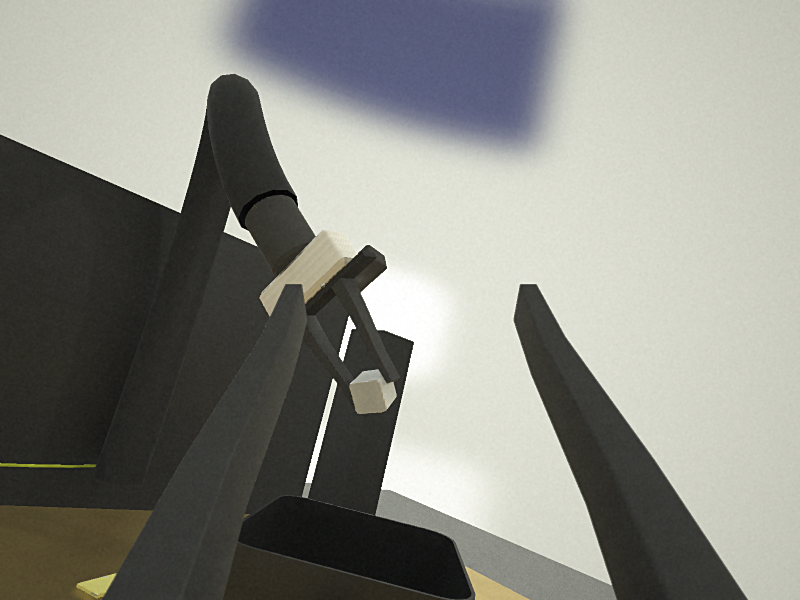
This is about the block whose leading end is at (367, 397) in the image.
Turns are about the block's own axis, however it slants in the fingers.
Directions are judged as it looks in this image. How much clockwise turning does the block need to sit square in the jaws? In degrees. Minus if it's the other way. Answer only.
-28
